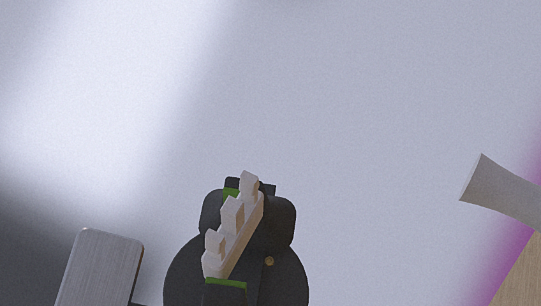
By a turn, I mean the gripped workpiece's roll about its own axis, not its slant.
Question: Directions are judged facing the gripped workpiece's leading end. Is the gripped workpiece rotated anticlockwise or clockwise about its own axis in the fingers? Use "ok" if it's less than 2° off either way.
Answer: Clockwise

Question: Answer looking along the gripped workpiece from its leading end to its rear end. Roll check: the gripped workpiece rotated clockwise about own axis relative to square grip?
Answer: Yes

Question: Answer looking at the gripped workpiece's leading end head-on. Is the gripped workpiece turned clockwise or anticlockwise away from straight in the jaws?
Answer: Clockwise

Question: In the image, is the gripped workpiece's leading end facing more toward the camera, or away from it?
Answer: Toward

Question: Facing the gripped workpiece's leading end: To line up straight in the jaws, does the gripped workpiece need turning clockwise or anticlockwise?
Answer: Anticlockwise
